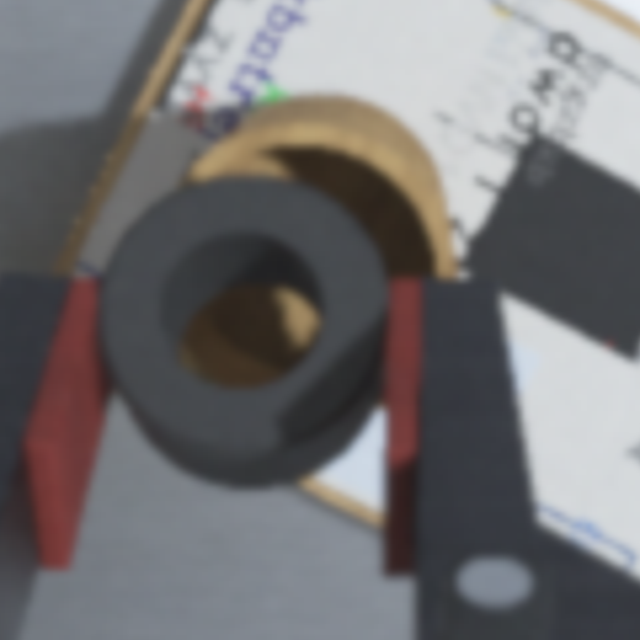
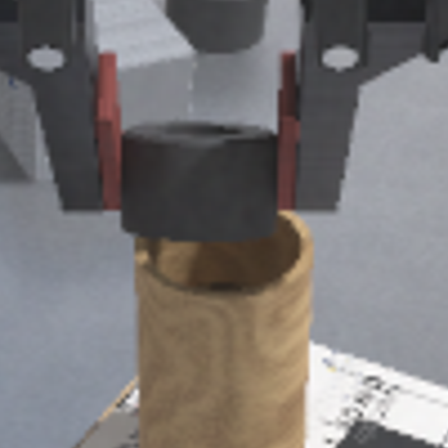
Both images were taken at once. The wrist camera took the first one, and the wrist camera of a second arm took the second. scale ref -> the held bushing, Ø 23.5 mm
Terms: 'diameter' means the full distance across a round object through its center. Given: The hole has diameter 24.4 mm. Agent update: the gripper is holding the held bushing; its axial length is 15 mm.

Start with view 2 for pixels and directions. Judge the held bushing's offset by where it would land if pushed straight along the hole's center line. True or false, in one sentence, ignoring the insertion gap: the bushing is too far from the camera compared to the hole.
False, it is not too far from the camera.
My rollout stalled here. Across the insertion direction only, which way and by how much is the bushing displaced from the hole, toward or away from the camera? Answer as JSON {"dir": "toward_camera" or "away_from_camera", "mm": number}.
{"dir": "toward_camera", "mm": 5.6}
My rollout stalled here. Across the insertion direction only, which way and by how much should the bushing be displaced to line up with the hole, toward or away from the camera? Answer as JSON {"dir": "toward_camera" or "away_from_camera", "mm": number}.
{"dir": "away_from_camera", "mm": 5.6}
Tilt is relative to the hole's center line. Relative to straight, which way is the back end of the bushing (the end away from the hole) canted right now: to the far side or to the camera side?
Far side
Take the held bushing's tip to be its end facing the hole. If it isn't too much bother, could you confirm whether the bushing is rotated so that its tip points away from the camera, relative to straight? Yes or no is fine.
No
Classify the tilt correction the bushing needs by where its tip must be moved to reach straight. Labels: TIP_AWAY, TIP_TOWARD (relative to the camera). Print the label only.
TIP_AWAY
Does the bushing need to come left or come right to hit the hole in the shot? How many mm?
Right, 3.9 mm
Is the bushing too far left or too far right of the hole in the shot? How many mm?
Left, 3.9 mm
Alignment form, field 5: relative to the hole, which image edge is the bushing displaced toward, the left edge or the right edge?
Left edge
